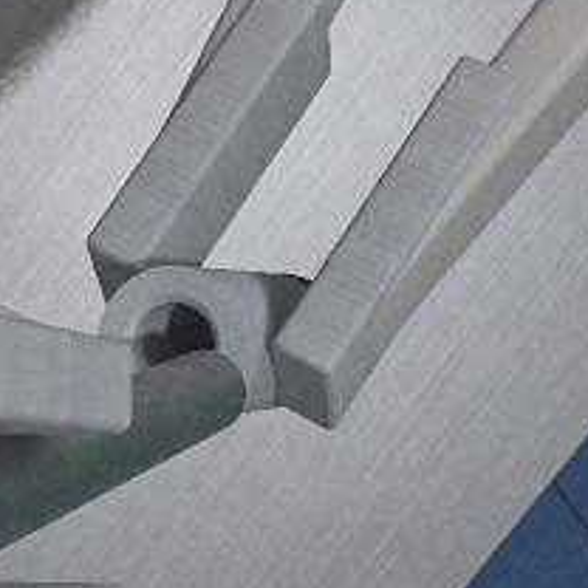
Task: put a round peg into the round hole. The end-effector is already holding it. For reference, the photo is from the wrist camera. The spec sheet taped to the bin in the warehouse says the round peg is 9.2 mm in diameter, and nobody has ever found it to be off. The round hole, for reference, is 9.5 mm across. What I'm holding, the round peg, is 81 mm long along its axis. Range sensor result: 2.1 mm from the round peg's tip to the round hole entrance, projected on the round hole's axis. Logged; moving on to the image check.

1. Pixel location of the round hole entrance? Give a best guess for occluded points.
(170, 344)
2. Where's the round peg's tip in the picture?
(208, 390)
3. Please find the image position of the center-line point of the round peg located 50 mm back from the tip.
(33, 471)
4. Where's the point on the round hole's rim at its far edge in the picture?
(130, 348)
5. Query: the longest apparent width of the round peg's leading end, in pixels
60 px
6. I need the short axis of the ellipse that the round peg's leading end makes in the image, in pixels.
56 px
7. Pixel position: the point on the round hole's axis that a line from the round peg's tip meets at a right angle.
(164, 345)
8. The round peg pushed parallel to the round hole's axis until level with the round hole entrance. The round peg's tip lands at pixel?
(214, 389)
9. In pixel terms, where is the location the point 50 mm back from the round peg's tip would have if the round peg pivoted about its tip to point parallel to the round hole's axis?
(30, 409)
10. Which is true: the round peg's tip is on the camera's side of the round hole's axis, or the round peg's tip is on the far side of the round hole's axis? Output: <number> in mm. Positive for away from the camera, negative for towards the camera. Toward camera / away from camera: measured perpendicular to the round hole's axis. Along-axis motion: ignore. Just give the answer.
-5
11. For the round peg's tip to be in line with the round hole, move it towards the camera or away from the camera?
away
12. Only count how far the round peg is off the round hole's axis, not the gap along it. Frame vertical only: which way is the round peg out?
Toward the bottom
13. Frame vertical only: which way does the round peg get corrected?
Toward the top
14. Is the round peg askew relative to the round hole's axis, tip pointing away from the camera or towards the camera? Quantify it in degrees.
0°
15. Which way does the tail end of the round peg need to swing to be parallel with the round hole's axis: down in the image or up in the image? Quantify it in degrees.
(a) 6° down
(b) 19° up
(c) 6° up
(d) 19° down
c
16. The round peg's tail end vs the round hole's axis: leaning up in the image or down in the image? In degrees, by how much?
down, 6°
